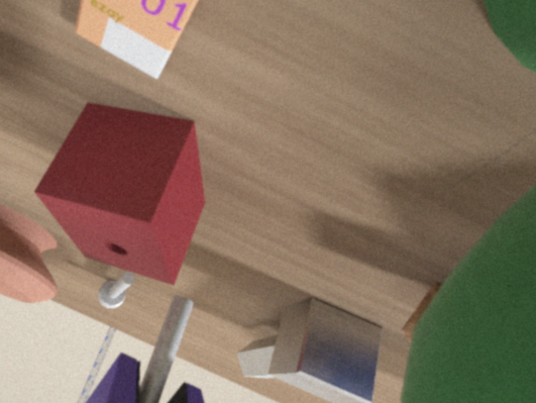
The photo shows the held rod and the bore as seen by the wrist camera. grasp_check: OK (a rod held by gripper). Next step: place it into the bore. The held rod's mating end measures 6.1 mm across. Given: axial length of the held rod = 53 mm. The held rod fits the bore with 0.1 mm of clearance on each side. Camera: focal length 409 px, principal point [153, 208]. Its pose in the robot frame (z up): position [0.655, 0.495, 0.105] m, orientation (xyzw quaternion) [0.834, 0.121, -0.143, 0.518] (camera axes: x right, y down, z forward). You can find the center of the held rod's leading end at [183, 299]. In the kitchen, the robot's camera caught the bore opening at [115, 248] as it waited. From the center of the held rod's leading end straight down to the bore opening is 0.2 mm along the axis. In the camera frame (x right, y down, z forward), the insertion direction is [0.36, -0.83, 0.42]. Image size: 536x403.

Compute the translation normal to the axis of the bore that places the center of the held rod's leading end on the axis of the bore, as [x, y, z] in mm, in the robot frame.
[-20.5, 20.7, 0.0]
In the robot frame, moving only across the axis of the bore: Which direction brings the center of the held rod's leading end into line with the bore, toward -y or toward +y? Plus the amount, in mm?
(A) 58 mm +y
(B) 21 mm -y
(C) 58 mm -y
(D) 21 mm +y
D
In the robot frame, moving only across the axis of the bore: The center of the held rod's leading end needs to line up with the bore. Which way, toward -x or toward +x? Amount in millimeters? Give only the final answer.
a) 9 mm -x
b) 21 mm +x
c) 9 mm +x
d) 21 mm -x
d
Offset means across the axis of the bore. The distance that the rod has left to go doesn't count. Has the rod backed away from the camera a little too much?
Yes
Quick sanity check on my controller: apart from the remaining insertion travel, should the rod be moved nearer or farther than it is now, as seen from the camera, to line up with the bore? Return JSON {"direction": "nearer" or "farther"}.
{"direction": "nearer"}
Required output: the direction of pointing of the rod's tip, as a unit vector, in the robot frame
[0.00, 0.00, -1.00]
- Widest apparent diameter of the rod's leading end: 21 px
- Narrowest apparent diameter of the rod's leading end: 5 px
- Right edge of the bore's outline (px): [127, 253]
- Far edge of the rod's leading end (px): [181, 302]
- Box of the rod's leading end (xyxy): [173, 295, 193, 304]
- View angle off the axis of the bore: 72.4 deg
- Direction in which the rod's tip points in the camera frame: [0.36, -0.83, 0.42]
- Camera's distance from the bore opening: 10.3 cm
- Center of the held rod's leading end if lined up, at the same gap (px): [115, 249]
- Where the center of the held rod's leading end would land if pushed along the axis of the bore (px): [183, 299]
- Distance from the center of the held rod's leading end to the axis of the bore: 29 mm
